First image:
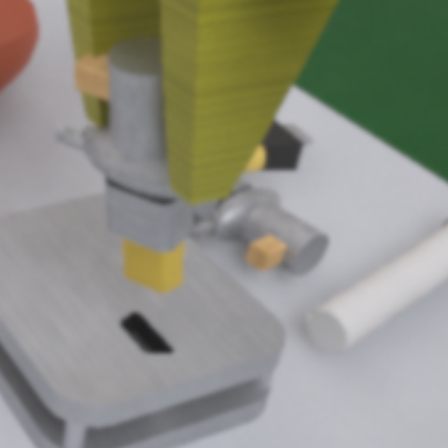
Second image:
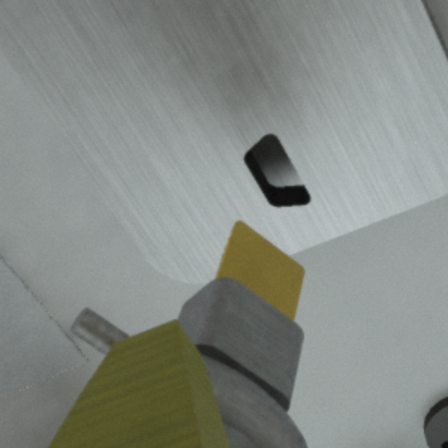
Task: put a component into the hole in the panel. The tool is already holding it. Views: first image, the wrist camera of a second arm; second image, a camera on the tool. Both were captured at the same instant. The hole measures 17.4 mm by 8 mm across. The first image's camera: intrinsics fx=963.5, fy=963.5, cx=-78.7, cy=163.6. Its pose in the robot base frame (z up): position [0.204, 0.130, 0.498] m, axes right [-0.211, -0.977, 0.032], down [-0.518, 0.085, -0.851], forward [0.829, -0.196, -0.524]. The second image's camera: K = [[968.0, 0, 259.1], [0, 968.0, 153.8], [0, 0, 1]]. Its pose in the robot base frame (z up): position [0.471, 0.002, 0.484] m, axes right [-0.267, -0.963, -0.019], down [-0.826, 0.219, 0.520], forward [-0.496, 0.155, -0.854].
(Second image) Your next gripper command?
Swing the component's tail end 9.7 degrees to the right and 4.9 degrees toward the viewer, pivoting on its tip. Roll it 24.2 degrees clockwise, as seen from its tail end. Move the component 2.1 mm to the right and 2.9 mm toward the viewer. Then push it straight in.
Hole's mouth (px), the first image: (144, 334)
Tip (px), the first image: (149, 279)
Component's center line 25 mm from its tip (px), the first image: (149, 199)
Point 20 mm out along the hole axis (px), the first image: (156, 273)
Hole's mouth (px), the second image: (275, 175)
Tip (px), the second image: (262, 252)
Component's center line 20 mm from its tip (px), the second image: (238, 337)
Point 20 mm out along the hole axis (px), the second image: (274, 238)
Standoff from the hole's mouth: 20.3 mm
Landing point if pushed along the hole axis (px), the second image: (264, 187)
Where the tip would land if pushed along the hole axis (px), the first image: (137, 341)
